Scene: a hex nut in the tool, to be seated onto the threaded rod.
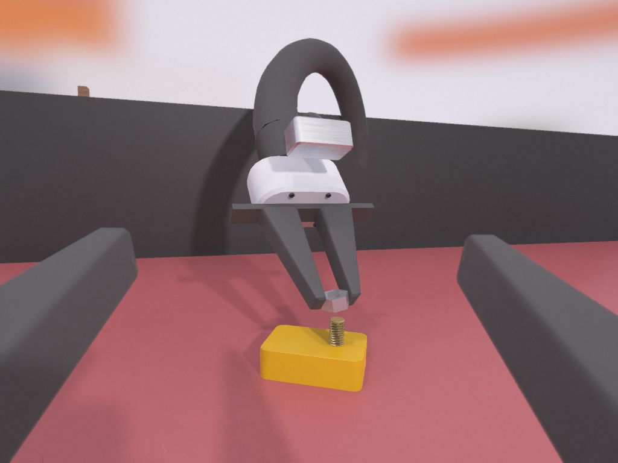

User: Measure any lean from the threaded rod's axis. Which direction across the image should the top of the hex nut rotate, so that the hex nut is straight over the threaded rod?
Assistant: Right
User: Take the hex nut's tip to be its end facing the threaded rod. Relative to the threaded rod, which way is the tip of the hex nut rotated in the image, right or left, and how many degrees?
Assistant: Right, 9 degrees
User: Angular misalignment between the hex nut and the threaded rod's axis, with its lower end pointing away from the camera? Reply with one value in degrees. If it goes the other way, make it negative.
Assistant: 5
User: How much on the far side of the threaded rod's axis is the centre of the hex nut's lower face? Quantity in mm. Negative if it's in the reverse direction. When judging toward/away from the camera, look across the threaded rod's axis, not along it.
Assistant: -4.5
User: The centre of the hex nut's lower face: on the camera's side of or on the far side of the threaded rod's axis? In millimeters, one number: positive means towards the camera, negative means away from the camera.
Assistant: 4.5
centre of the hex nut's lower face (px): (335, 306)
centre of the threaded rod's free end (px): (337, 319)
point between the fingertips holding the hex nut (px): (336, 302)
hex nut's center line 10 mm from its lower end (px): (334, 294)
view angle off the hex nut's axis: 66°
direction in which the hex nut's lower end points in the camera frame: [0.15, 0.97, 0.21]
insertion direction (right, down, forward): [-0.02, 0.99, 0.14]
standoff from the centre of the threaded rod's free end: 11.5 mm
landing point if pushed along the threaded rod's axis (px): (335, 321)
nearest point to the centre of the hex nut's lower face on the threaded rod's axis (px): (337, 304)
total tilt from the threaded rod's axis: 11°
